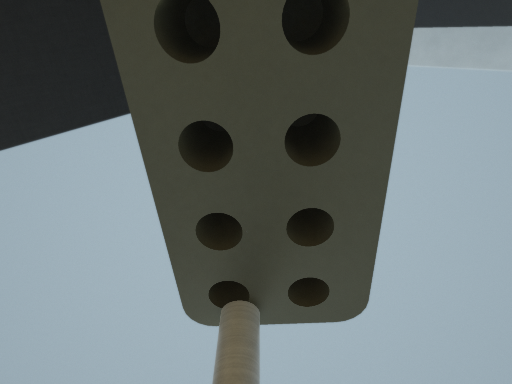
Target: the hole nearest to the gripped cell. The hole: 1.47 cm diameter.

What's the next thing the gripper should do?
Shift the gripped cell 4.6 mm left and 7.5 mm towards the camera. Then slide it straight in.
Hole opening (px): x=229, y=295
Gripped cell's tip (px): x=240, y=313
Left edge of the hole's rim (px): x=208, y=294
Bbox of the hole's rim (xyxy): [208, 281, 249, 309]
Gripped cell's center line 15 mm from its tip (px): x=238, y=351
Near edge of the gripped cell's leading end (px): x=241, y=299
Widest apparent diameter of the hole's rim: 41 px
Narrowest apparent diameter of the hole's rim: 29 px
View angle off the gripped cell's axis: 51 deg
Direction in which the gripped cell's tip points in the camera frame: [0.01, -0.52, 0.86]
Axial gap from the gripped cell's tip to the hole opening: 1.0 mm
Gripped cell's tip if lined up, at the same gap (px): x=229, y=298
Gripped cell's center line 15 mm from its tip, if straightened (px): x=238, y=351
